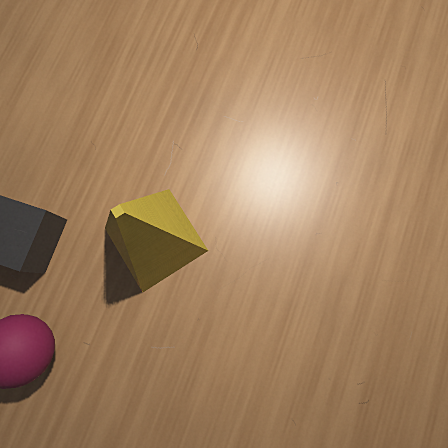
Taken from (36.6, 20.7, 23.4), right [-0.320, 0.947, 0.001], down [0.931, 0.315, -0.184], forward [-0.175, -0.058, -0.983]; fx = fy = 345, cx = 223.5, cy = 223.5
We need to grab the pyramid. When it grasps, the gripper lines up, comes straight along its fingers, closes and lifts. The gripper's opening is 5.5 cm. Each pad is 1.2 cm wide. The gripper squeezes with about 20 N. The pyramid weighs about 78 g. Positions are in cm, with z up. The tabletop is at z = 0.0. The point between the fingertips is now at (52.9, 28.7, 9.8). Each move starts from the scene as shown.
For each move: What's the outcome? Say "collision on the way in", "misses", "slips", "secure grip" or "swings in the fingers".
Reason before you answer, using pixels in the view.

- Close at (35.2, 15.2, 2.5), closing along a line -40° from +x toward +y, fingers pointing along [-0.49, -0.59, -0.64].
Open fingertips: (105, 260) and (184, 214)
Their height above the table: 2.5 cm
Way in: clear.
The fingers overlap it by 2.3 cm from their tips.
Width at the pads: 4.0 cm
Once gripped, the pads press on it about 15° from head-on.
Weight: about 78 g
Center of mass: (148, 233)
The pads can hold that.
Answer: secure grip

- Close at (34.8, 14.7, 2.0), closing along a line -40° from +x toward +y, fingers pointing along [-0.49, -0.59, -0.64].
Open fingertips: (102, 252) and (179, 207)
Their height above the table: 2.0 cm
Way in: clear.
The fingers overlap it by 3.1 cm from their tips.
Width at the pads: 4.3 cm
Once gripped, the pads press on it about 15° from head-on.
Weight: about 78 g
Center of mass: (148, 233)
The pads can hold that.
Answer: secure grip

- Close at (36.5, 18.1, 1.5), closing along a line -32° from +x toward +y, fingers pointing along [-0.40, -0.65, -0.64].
Open fingertips: (149, 302) and (217, 246)
Their height above the table: 1.5 cm
Way in: clear.
Between the pads: nothing. They close 0.5 cm short of it.
Answer: misses

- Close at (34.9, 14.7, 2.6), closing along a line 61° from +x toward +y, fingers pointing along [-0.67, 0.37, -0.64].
Open fingertips: (110, 198) and (167, 263)
Their height above the table: 2.6 cm
Way in: clear.
The fingers overlap it by 2.2 cm from their tips.
Width at the pads: 4.0 cm
Once gripped, the pads press on it about 20° from head-on.
Weight: about 78 g
Center of mass: (148, 233)
The pads can hold that.
Answer: secure grip

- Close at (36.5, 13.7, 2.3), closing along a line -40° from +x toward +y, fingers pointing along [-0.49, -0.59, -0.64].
Open fingertips: (76, 273) and (155, 226)
Their height above the table: 2.3 cm
Way in: a finger hits the pyramid at (162, 241).
Answer: collision on the way in

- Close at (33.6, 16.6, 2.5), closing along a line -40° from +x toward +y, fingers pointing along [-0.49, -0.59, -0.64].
Open fingertips: (137, 244) and (214, 198)
Their height above the table: 2.5 cm
Way in: a finger hits the pyramid at (131, 262).
Answer: collision on the way in

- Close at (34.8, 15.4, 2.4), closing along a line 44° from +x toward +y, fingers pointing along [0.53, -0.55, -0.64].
Open fingertips: (133, 193) and (169, 272)
Their height above the table: 2.4 cm
Way in: clear.
The fingers overlap it by 2.3 cm from their tips.
Width at the pads: 4.1 cm
Once gripped, the pads press on it about 15° from head-on.
Weight: about 78 g
Center of mass: (148, 233)
The pads can hold that.
Answer: secure grip

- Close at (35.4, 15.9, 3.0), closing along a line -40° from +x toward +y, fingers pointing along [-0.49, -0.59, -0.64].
Open fingertips: (112, 266) and (193, 219)
Their height above the table: 3.0 cm
Way in: clear.
The fingers overlap it by 1.4 cm from their tips.
Width at the pads: 3.7 cm
Once gripped, the pads press on it about 15° from head-on.
Weight: about 78 g
Center of mass: (148, 233)
The pads can hold that.
Answer: secure grip
